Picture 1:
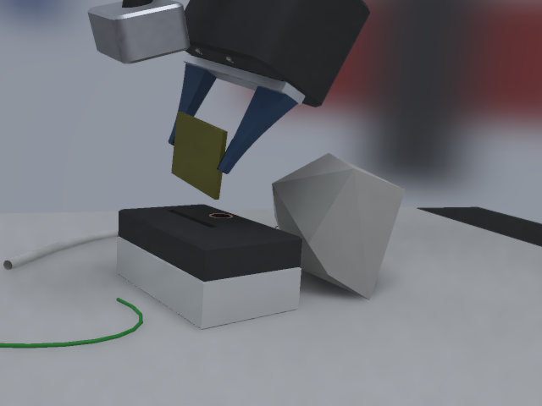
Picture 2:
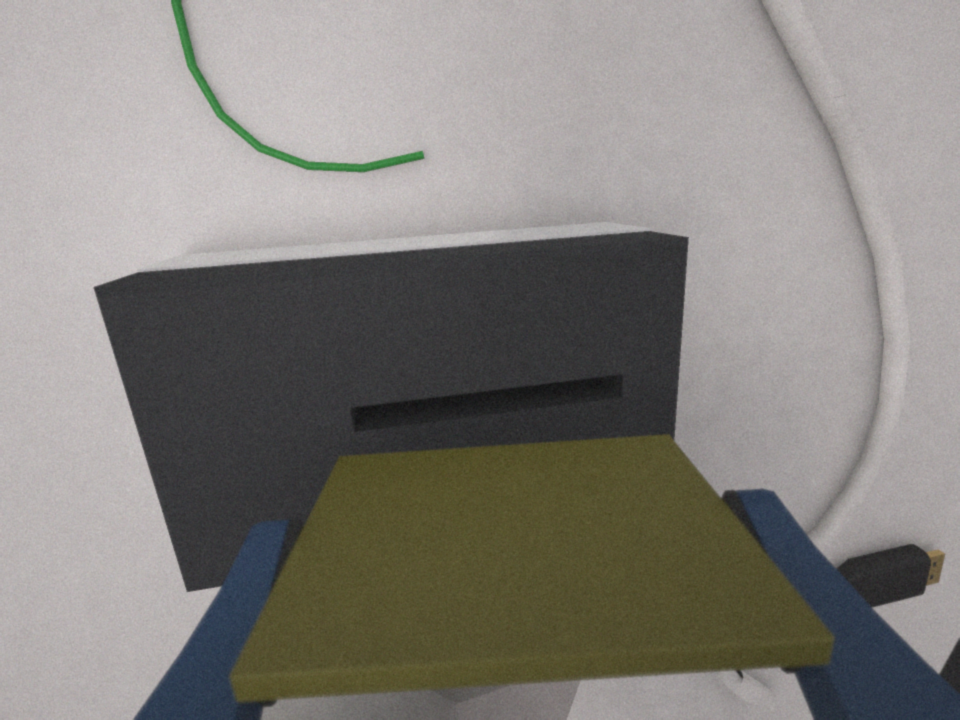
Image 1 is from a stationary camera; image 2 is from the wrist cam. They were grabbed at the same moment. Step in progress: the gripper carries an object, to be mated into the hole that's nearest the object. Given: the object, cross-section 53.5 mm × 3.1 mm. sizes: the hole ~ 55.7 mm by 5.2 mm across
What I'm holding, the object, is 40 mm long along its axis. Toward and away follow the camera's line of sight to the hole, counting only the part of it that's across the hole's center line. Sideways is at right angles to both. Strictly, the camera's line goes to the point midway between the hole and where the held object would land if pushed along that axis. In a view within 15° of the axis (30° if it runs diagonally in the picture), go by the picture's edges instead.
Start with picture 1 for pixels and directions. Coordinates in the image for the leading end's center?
(193, 185)
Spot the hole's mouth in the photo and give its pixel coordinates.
(190, 218)
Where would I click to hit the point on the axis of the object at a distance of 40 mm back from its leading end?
(201, 121)
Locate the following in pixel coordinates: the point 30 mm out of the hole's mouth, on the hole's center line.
(192, 170)
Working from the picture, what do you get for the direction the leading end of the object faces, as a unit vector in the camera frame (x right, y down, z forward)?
[-0.15, 0.94, 0.30]
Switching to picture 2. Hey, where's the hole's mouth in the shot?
(492, 402)
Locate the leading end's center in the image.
(504, 453)
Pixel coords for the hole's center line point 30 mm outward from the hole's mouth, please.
(532, 481)
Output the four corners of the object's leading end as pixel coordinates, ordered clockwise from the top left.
(339, 455), (668, 433), (667, 450), (342, 472)
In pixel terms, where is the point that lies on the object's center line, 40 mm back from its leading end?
(531, 669)
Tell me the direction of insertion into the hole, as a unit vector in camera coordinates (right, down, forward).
[-0.17, -0.31, 0.93]
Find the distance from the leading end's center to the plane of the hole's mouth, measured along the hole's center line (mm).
21 mm
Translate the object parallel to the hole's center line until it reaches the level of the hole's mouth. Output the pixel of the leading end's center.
(481, 403)
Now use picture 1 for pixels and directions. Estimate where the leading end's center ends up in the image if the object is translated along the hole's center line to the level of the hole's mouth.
(192, 218)
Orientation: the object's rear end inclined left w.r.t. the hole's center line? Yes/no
no
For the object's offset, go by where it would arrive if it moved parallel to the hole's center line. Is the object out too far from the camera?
No
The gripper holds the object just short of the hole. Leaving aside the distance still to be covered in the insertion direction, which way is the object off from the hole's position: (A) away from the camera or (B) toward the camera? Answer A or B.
B
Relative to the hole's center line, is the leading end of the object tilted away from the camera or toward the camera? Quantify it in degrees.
away, 8 degrees
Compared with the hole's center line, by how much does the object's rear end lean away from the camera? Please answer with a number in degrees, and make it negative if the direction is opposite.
-8
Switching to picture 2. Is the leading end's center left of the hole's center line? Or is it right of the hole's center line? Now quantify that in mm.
left, 2 mm
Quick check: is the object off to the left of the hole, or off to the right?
It's off to the left.
